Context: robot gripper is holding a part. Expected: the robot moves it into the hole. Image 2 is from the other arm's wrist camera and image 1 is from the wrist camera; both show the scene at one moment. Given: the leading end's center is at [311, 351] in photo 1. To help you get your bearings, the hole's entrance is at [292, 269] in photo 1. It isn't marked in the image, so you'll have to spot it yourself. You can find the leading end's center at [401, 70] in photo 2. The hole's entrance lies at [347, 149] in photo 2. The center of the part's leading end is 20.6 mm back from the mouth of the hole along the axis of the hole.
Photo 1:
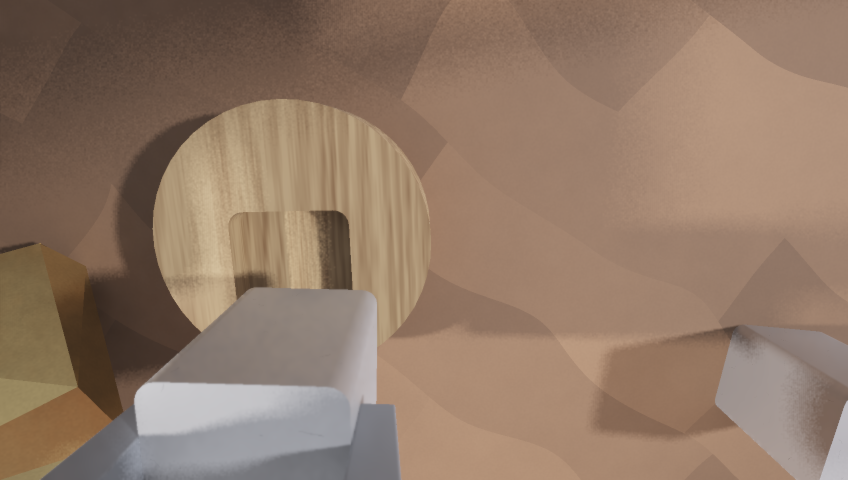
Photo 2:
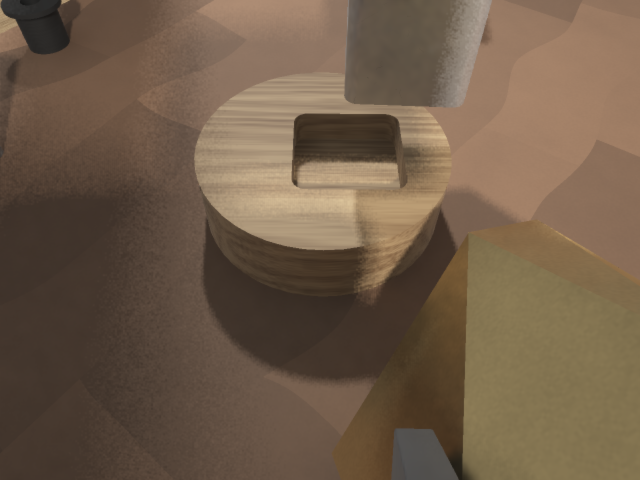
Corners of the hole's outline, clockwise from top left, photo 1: [226, 212], [348, 209], [354, 324], [239, 326]
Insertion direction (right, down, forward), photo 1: [0.02, -0.22, 0.98]
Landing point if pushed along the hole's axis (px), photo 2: [392, 129]
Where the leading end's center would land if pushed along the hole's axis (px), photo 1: [328, 317]
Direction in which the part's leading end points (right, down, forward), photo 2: [-0.01, 0.61, 0.79]
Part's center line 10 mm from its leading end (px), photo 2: [406, 36]
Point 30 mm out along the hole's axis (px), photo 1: [252, 311]

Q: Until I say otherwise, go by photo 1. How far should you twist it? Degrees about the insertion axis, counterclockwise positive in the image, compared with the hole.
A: +3

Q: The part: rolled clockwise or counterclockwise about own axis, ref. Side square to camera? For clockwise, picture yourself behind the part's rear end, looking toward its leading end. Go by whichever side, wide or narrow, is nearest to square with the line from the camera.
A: Counterclockwise

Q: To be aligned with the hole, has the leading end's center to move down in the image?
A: No

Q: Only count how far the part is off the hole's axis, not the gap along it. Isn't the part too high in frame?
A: No

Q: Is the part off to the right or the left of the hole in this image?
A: The right

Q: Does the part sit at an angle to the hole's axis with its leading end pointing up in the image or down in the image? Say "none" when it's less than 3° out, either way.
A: none
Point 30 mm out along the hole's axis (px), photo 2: [354, 58]
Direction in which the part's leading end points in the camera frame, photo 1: [0.01, -0.22, 0.98]
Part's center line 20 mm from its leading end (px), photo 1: [287, 398]

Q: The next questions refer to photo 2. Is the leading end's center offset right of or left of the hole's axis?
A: Right

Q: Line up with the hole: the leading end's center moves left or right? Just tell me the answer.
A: Left
